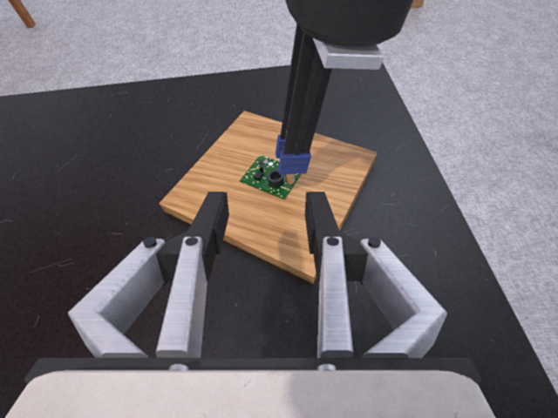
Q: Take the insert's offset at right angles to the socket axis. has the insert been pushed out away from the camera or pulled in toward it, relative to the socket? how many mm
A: pulled in toward the camera, 8 mm

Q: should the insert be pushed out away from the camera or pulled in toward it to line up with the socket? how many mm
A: pushed out away from the camera, 8 mm

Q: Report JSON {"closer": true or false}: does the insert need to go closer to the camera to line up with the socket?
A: {"closer": false}

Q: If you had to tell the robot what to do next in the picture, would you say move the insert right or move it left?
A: I'd say move it left.

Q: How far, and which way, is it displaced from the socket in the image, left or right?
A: 11 mm right

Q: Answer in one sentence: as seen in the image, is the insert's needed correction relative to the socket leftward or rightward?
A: Its needed correction is leftward.
